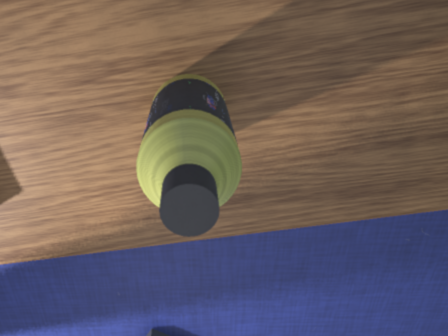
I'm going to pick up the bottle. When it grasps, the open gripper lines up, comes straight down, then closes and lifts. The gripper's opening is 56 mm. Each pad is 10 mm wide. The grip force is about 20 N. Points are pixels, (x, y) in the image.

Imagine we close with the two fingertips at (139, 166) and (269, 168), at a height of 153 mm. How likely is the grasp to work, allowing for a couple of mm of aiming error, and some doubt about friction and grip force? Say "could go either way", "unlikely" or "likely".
unlikely
